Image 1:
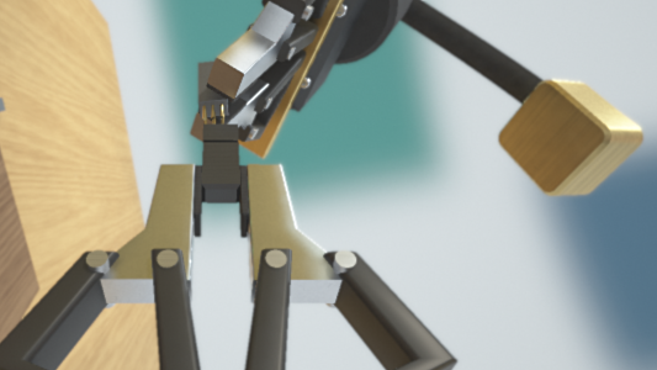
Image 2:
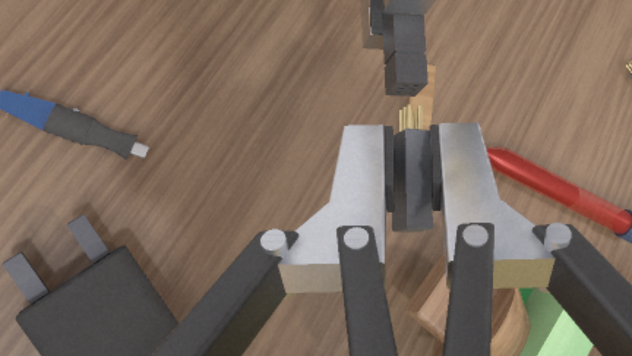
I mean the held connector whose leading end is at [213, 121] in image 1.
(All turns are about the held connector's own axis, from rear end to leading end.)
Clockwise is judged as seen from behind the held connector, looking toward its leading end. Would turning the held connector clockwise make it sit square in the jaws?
no
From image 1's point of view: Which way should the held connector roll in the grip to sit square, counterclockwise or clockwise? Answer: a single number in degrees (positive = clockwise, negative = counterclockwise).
23
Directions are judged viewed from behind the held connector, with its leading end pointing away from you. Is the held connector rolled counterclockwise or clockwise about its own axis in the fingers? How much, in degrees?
clockwise, 23°
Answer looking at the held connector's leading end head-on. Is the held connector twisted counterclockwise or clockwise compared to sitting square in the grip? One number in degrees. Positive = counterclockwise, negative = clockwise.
23
